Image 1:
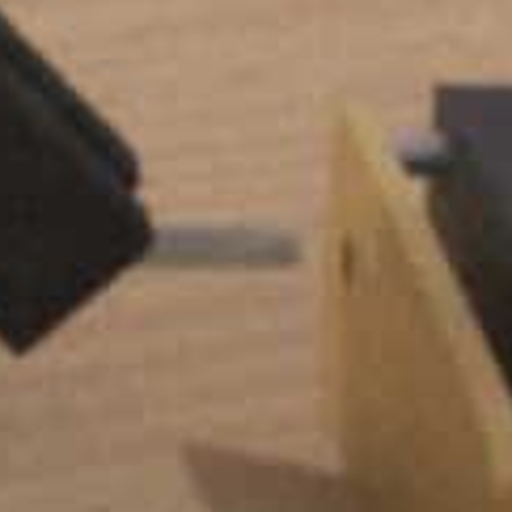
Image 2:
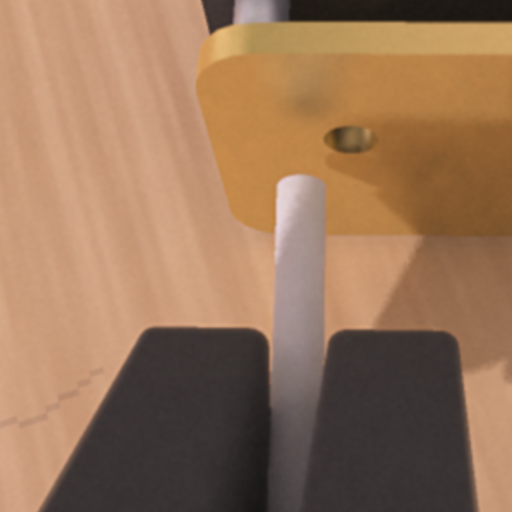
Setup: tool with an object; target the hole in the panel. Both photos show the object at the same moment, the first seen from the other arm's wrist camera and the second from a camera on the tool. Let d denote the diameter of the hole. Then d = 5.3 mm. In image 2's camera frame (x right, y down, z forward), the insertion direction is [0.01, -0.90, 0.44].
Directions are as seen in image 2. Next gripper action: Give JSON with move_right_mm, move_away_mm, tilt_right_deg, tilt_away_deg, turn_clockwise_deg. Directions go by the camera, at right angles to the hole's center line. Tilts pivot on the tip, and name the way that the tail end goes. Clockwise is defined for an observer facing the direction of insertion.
{"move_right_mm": 4.5, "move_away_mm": -1.0, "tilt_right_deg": -1, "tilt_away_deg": 1, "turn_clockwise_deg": 0}
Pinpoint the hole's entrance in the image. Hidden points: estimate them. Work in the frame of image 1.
(347, 260)
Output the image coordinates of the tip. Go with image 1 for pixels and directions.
(296, 248)
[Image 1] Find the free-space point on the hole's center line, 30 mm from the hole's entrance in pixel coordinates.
(67, 258)
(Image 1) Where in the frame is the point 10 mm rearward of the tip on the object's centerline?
(205, 247)
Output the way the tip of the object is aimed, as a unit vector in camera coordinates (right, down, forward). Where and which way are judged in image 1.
[0.99, 0.02, 0.11]
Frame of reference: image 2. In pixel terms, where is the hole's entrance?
(350, 140)
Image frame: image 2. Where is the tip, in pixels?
(301, 187)
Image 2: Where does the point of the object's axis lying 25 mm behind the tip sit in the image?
(296, 445)
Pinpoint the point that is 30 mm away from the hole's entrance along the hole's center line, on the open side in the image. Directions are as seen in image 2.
(342, 447)
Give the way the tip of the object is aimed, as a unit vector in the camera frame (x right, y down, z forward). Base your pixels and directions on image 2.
[-0.02, -0.89, 0.46]
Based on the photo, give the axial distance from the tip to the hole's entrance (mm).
4.8 mm
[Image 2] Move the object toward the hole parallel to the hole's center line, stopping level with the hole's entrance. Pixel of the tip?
(303, 143)
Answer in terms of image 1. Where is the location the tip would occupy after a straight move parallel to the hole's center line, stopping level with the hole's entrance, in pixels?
(340, 248)
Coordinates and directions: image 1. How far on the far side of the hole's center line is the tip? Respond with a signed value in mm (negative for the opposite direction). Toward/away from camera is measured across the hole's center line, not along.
4.5
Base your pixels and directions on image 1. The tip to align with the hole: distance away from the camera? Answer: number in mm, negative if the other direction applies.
-4.5
